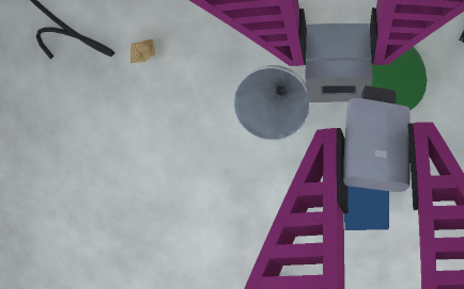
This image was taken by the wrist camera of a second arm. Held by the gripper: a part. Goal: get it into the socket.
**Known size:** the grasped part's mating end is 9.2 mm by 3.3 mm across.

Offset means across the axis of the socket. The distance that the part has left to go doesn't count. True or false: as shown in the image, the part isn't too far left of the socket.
True
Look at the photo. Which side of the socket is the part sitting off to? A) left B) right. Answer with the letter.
B
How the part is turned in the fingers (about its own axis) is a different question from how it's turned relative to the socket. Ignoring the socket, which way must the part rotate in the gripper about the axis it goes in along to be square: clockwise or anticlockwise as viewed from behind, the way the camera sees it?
anticlockwise
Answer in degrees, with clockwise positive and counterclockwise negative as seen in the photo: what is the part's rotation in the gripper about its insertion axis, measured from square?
+20.7°
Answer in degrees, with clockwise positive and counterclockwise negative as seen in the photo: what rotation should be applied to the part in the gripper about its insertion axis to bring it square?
-20.7°
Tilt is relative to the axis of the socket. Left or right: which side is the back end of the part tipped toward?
Left
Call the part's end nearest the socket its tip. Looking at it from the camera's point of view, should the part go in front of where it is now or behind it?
behind
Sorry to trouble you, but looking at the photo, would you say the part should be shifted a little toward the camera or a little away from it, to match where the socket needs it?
away
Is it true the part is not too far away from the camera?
Yes
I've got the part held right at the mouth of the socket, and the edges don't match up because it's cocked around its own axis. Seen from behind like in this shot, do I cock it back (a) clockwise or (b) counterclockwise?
b
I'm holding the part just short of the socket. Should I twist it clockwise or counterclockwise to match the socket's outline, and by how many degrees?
Counterclockwise, 11.4 degrees.
